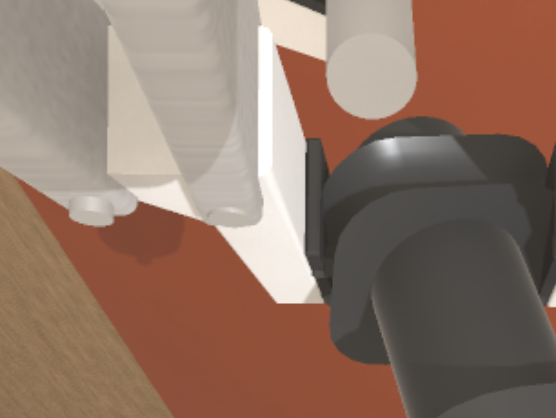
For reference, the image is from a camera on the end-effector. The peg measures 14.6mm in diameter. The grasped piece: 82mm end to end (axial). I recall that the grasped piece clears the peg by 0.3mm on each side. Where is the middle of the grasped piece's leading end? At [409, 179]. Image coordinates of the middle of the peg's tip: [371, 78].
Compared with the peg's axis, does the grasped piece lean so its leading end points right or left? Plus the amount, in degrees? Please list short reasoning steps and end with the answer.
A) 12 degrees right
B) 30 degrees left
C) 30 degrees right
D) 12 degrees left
Leading end at [409, 179]
30 mm back along its center line: [462, 325]
If it were straight, that would be at [419, 331]
The difference has a component of 43.3 px right
At about 7.24 px/mm, that's 43.3 / 7.24 = 6.0 mm
Its rear end leans asin(6.0 / 30) = 12° that way, so its leading end points left
Final answer: D

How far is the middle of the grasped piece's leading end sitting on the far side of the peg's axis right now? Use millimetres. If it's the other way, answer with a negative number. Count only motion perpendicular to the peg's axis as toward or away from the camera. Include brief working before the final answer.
Leading end at [409, 179], peg at [371, 78]
Gap along the axis ≈ 22.2 mm
Pushed straight on, it lands at [403, 84]
Its miss has a component of 7.5 px to the far side
Scale that way ≈ 5.83 px/mm
Offset = 7.5 / 5.83 = 1.3 mm
Final answer: 1.3
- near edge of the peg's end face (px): [368, 33]
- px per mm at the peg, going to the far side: 5.9
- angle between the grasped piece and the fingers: 63 degrees
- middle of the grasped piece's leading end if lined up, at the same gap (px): [375, 173]
